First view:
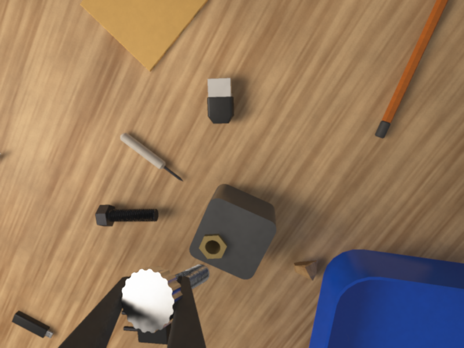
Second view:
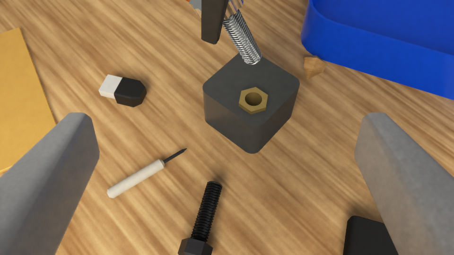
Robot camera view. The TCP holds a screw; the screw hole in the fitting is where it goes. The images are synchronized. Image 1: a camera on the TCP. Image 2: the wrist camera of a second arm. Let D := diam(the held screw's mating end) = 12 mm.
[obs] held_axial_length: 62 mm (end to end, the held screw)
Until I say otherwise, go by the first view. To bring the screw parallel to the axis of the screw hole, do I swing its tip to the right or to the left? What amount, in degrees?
Left, 19°
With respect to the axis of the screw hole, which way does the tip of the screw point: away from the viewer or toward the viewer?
Away
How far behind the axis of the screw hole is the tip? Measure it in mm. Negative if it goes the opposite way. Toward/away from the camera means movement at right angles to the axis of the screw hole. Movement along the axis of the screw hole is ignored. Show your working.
The first view: tip at [201, 273], screw hole at [212, 247]
The second view: tip at [253, 57], screw hole at [253, 98]
Let g be the gap along the axis, d the offset away from the first view's camera, and s the offset to the right in the first view
s ≈ -1.3 mm
In the first view it looks 17.9 mm out along the axis: 0.49 g + 0.87 d = 17.9
In the second view it looks 25.9 mm out along the axis: 0.6 g - 0.38 d + 0.7 s = 25.9
Solving: g = 42.5 mm, d = -3.4 mm
So: -3.4
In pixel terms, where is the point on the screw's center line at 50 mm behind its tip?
[160, 293]
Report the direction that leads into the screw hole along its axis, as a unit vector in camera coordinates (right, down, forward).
[0.11, -0.25, 0.96]
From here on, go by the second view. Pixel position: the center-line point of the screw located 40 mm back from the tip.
[230, 16]
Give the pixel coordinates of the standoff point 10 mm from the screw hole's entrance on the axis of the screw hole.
[254, 90]
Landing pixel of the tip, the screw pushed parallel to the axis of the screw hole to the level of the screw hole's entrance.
[248, 98]
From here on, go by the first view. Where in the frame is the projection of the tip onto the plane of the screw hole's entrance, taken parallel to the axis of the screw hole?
[212, 243]
